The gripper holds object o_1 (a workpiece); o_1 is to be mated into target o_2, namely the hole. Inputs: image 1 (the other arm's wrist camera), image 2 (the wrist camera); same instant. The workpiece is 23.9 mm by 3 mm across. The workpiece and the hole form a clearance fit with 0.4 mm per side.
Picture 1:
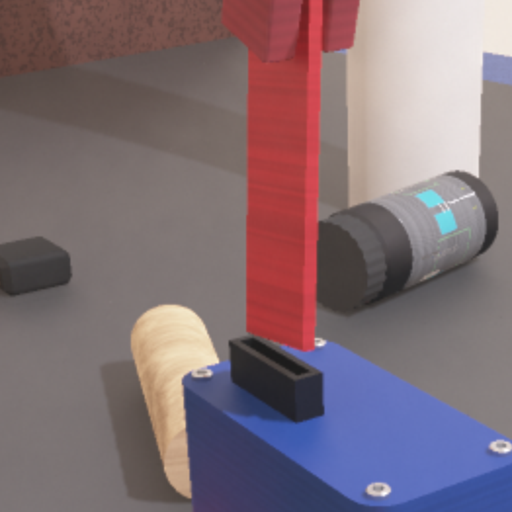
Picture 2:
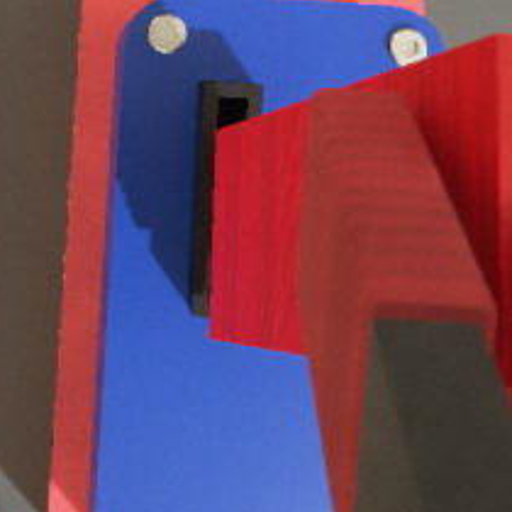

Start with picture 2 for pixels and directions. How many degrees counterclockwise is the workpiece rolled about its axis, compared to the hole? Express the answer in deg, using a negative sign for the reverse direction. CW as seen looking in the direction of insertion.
0
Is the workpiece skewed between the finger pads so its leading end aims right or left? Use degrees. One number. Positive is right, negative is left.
-11
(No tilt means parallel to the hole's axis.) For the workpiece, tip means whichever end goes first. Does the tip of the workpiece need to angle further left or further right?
Further right
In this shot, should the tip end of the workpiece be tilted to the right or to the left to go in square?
It should be tilted to the right.
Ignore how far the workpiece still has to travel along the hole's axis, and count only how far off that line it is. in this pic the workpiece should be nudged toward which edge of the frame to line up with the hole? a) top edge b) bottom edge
a
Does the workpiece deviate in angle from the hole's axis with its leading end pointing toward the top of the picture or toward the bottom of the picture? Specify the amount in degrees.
down, 7 degrees
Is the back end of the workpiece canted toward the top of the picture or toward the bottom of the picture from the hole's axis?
up
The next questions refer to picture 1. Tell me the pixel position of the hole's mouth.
[274, 355]
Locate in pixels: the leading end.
[279, 341]
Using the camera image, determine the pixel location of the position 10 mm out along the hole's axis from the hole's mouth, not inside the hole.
[272, 314]
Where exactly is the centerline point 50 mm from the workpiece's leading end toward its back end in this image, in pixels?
[282, 107]
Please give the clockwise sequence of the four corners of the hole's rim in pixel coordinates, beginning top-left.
[239, 341], [253, 337], [311, 371], [297, 375]
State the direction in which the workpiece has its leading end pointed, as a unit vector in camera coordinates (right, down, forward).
[-0.05, 0.96, 0.29]
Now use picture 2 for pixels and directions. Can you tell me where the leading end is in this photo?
[224, 233]
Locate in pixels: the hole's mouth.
[228, 199]
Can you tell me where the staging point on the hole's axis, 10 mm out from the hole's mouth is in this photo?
[236, 206]
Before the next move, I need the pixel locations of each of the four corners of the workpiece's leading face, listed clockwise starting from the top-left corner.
[215, 131], [239, 132], [233, 340], [208, 339]
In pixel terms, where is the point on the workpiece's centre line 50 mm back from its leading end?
[360, 221]
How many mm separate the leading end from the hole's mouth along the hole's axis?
5.0 mm
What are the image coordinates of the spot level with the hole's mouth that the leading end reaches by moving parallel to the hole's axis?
[220, 229]
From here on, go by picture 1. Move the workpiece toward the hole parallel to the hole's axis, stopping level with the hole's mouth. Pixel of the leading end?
[280, 361]
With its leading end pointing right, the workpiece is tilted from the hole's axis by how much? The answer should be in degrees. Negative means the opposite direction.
-3
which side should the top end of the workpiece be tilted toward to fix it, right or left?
left
